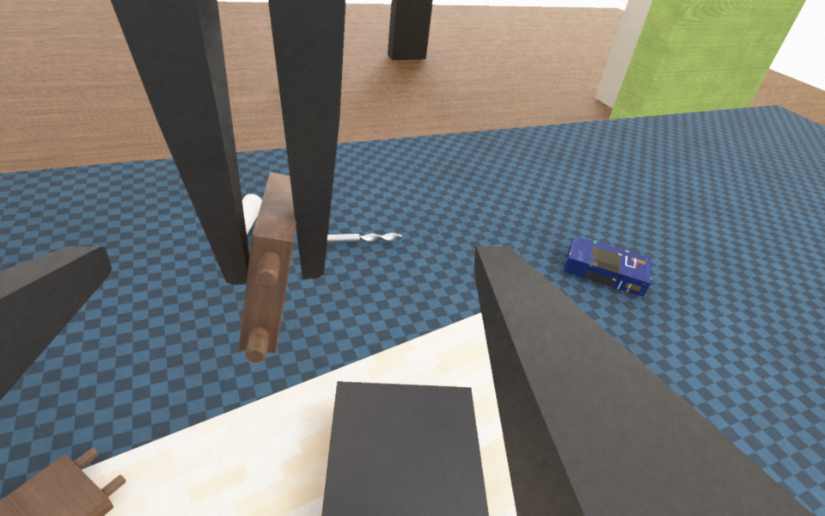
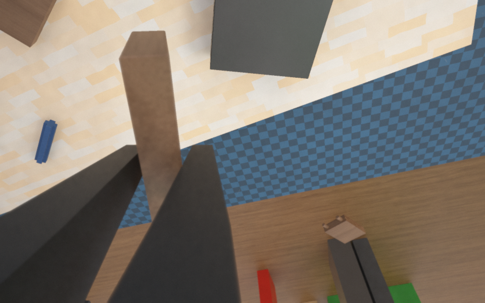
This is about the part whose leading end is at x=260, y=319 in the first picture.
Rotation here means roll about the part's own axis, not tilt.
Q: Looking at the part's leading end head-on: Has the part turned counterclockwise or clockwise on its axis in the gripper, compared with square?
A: Clockwise

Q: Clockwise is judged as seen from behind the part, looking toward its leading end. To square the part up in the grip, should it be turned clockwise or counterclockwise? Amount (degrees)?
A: 14° clockwise

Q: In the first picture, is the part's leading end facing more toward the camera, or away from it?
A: Toward
